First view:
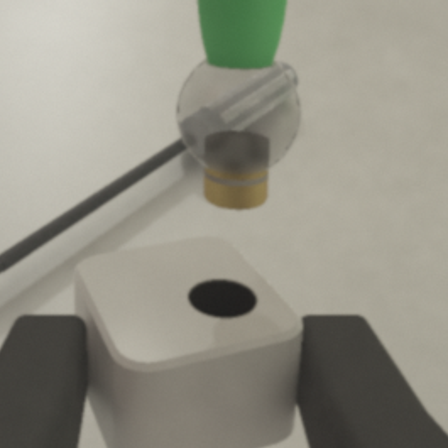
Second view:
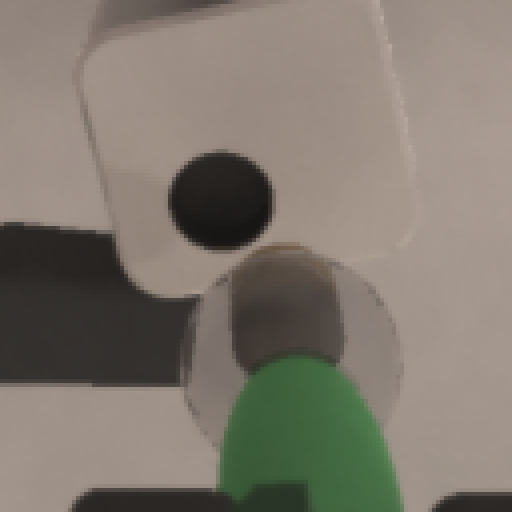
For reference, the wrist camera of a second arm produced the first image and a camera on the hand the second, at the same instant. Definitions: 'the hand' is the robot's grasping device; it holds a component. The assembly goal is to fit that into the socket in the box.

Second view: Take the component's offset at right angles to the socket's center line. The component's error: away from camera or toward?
Away from the camera.

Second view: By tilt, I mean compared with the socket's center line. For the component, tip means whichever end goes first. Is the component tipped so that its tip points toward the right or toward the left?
Its tip points toward the left.

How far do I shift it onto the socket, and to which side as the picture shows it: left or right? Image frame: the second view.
5.4 mm to the left
